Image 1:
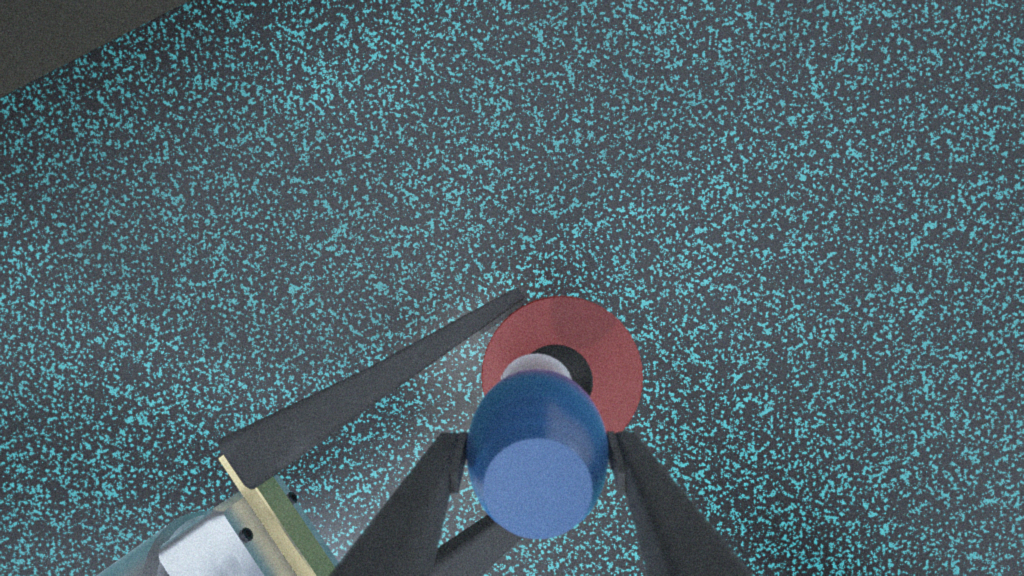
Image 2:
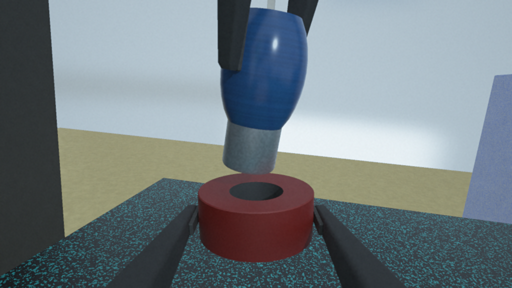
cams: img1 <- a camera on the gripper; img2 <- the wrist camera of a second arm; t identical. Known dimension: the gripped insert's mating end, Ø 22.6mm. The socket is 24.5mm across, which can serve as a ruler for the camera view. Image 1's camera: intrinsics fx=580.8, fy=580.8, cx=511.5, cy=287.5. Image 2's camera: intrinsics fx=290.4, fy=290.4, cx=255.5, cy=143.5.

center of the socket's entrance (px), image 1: (555, 381)
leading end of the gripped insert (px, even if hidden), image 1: (536, 388)
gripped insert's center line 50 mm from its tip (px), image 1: (537, 466)
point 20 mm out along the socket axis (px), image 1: (556, 392)
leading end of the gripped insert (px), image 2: (248, 164)
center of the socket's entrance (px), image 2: (256, 190)
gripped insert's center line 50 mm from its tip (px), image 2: (268, 42)
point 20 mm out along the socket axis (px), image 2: (256, 147)
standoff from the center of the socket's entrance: 13.3 mm
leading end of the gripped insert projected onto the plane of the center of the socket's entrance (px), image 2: (248, 194)
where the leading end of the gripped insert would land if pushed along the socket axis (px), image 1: (537, 381)
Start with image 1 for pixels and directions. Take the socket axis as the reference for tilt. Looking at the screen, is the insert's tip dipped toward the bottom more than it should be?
No
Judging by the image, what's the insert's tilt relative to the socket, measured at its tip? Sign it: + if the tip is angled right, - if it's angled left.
-1.7°
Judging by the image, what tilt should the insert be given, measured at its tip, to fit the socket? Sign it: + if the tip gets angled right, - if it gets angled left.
1.7°
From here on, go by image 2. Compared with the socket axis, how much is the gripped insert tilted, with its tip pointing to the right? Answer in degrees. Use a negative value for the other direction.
-9.1
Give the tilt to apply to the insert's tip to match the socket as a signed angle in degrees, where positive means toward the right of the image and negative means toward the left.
+9.1°
